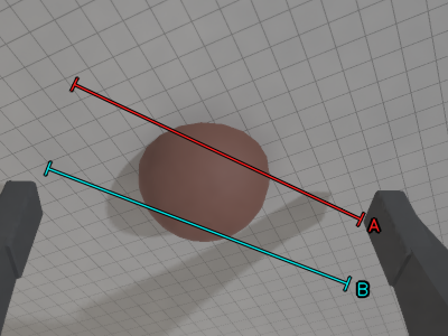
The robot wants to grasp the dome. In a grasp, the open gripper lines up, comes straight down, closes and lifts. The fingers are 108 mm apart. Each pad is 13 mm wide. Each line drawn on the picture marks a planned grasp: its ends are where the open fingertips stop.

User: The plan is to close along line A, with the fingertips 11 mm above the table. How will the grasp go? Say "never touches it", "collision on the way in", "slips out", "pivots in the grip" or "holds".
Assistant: slips out
